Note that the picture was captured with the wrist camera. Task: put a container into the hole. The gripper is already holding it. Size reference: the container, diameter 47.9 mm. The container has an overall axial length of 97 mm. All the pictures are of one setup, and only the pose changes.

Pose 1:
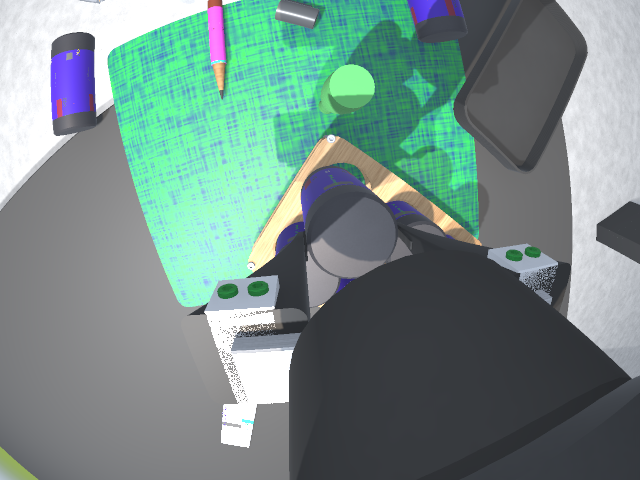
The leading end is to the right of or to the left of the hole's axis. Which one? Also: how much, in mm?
10 mm left
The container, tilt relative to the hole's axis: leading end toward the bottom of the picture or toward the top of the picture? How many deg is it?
1° up
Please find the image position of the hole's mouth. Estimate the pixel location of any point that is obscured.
(342, 193)
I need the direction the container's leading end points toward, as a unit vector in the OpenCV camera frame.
[-0.09, -0.37, 0.92]

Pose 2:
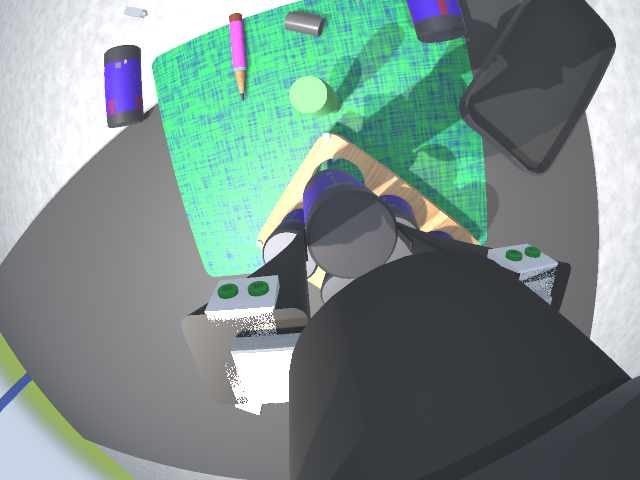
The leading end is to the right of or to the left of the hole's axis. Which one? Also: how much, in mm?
0 mm
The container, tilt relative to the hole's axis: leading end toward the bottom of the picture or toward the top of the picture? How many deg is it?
2° down
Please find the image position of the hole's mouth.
(337, 185)
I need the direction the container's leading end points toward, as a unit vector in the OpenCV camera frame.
[-0.07, -0.34, 0.94]

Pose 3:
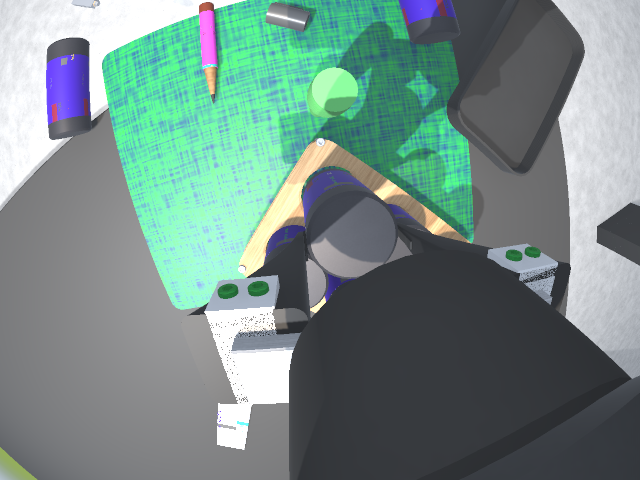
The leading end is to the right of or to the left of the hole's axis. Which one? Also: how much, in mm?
0 mm
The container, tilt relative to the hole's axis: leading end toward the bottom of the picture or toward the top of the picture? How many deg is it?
0°
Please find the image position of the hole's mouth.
(332, 196)
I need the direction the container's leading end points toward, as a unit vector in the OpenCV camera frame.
[-0.07, -0.34, 0.94]

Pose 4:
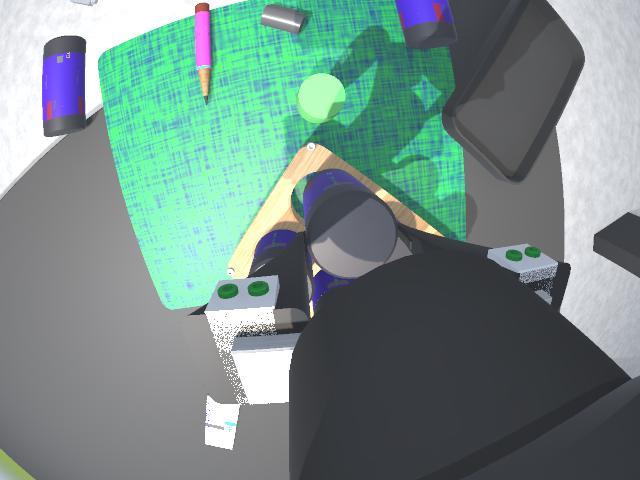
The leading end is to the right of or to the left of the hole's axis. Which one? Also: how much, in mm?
9 mm right
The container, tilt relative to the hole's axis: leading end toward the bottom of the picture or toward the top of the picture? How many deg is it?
0°
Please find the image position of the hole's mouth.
(321, 202)
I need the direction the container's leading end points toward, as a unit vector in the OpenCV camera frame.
[-0.07, -0.34, 0.94]

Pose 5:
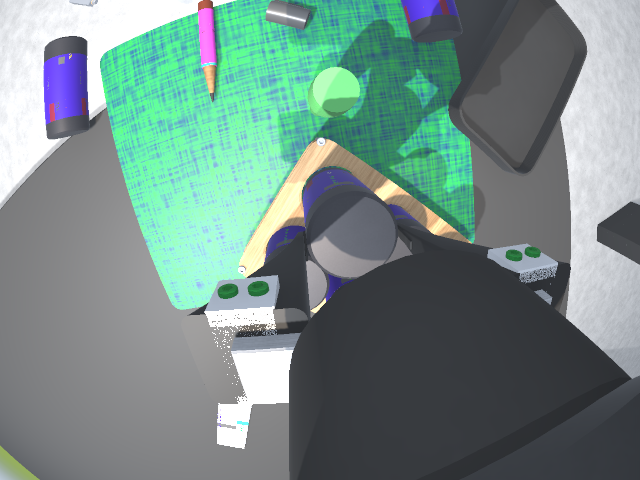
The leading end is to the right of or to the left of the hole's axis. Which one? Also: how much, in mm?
0 mm
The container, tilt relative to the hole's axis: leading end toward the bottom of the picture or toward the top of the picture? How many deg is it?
0°
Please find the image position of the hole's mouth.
(332, 197)
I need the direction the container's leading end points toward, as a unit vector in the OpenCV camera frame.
[-0.07, -0.35, 0.93]

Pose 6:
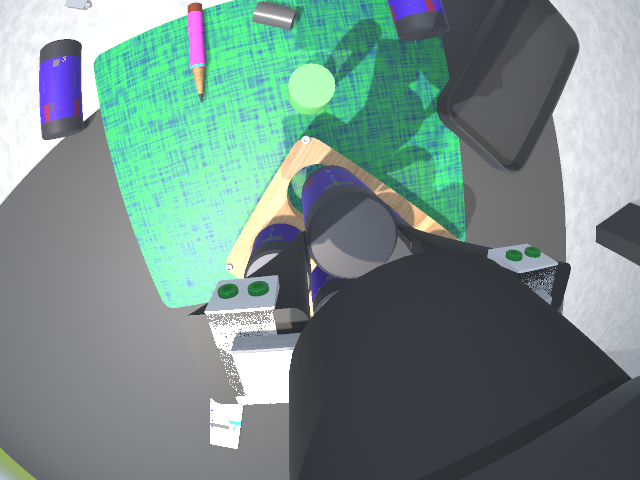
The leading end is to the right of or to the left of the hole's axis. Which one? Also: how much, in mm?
10 mm right
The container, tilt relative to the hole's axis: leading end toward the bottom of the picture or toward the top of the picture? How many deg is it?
2° up
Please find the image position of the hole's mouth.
(318, 195)
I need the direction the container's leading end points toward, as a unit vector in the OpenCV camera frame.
[-0.08, -0.37, 0.92]
